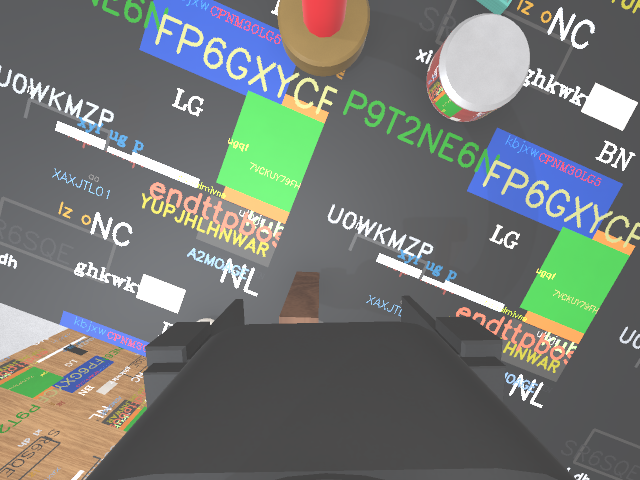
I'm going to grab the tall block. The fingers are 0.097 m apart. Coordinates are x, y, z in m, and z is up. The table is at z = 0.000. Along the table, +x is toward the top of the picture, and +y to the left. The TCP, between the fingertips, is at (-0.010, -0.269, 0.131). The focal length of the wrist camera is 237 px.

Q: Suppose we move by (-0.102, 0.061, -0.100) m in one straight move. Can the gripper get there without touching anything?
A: Yes.

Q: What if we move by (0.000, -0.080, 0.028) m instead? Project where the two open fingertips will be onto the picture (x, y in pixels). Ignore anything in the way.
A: (385, 341) and (578, 337)

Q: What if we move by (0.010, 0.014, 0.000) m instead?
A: (221, 300) and (378, 297)

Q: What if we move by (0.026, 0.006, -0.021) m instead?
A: (244, 267) and (383, 264)

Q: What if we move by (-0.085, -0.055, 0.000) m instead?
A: (332, 437) and (477, 435)
